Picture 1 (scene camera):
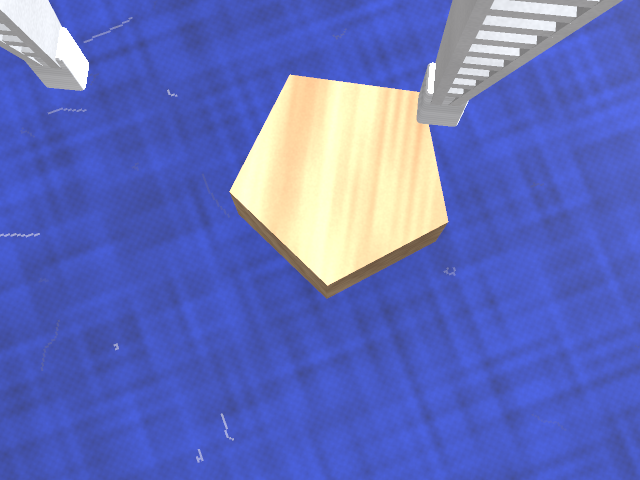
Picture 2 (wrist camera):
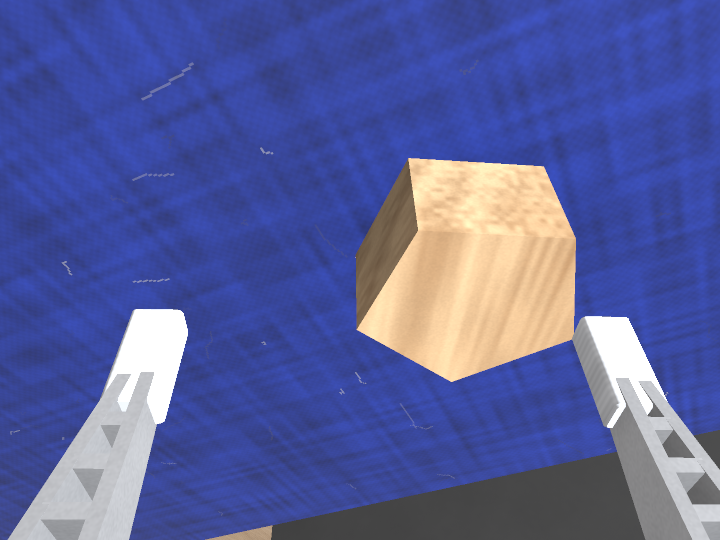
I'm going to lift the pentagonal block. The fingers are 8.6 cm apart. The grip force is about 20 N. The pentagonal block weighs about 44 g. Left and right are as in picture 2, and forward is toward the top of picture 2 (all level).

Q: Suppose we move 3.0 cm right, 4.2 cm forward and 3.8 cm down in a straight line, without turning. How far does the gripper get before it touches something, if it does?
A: All the way
